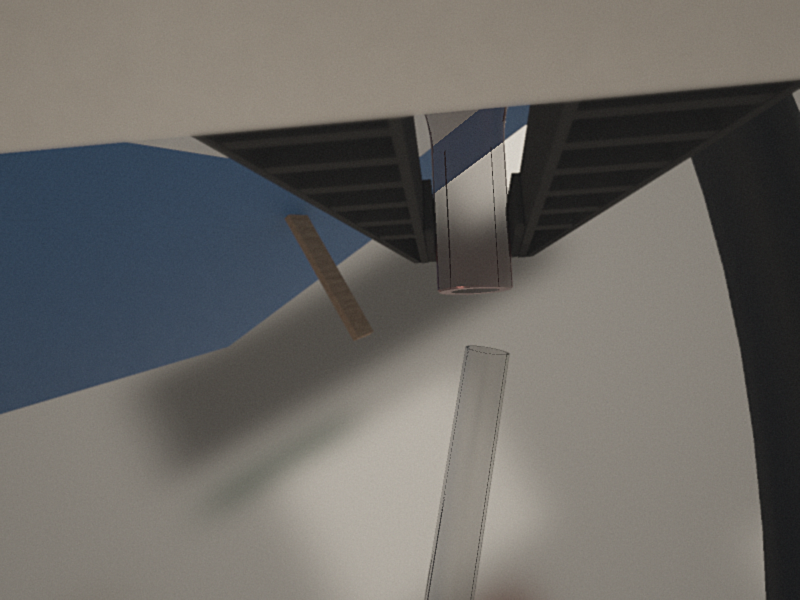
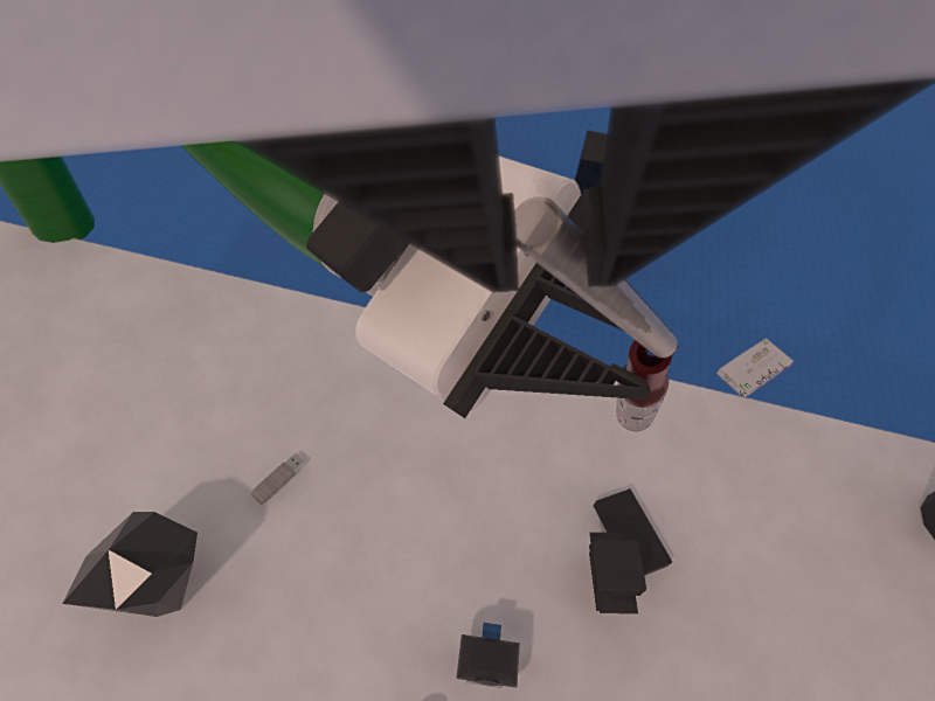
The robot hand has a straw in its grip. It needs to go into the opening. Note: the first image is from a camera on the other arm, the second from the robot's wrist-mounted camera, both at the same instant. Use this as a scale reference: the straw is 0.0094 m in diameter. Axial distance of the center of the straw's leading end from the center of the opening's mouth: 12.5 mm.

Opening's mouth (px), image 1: (475, 291)
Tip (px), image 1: (487, 350)
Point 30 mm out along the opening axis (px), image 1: (482, 437)
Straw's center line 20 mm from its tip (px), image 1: (472, 446)
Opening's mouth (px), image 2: (650, 353)
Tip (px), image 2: (663, 344)
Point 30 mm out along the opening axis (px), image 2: (656, 330)
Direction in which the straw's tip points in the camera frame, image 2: [0.46, 0.14, 0.87]
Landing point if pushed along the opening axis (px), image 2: (660, 353)
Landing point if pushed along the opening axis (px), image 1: (484, 291)
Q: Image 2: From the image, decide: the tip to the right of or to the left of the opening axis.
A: Right
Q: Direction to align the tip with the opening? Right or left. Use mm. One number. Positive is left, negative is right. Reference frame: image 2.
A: +3.4
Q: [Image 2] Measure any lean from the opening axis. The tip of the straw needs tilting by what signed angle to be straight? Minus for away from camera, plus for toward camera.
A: +9.5°
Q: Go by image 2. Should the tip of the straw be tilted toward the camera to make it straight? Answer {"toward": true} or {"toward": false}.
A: {"toward": true}
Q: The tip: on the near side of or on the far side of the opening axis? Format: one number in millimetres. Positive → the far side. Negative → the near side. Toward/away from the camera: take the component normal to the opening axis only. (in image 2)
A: +1.2
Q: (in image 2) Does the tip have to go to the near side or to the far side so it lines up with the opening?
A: Near side
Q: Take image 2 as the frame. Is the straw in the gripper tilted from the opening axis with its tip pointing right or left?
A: Right
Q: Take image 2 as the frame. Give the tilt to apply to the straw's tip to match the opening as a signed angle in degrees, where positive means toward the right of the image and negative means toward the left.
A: -11.7°
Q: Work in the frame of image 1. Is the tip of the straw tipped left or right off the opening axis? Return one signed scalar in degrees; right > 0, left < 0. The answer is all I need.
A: +11.7
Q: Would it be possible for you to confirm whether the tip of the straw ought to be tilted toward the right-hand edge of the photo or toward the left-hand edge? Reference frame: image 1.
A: It ought to be tilted toward the left-hand edge.
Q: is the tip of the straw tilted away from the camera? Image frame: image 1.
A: yes
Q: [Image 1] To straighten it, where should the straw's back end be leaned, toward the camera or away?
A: It should be leaned away from the camera.
